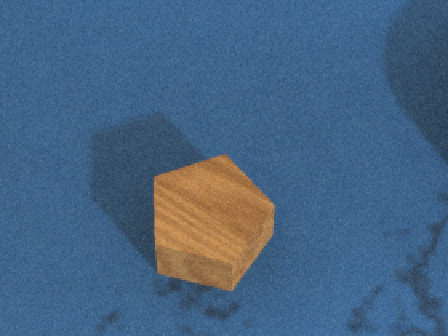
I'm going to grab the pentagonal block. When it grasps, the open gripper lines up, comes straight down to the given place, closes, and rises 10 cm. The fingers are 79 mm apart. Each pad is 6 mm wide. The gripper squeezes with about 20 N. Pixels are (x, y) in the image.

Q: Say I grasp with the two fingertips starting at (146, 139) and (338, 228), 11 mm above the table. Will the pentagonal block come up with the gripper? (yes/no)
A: no
